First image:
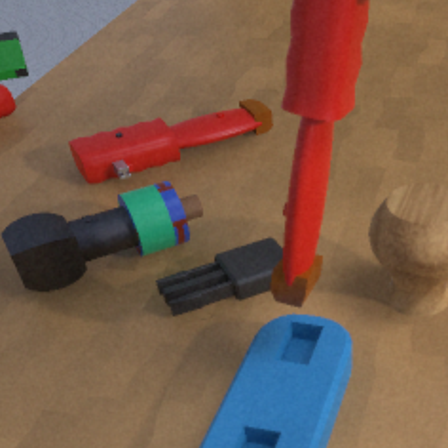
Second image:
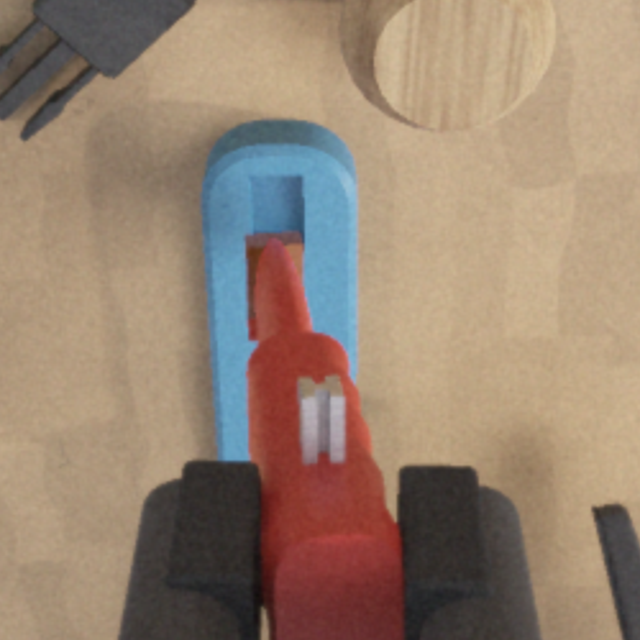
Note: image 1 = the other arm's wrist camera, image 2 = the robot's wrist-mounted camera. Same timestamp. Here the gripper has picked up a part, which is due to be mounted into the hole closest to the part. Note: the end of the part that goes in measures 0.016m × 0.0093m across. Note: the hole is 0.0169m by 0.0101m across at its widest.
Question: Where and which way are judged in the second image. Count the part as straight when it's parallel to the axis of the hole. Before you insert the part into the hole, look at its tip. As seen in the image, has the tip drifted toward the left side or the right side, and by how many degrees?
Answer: The left side, 6 degrees

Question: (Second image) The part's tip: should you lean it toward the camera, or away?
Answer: toward

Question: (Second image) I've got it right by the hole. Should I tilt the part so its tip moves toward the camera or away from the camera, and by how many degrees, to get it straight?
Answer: Tip toward the camera, 14°

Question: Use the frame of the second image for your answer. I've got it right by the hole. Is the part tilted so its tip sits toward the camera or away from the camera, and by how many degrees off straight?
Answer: Tip away from the camera, 14°
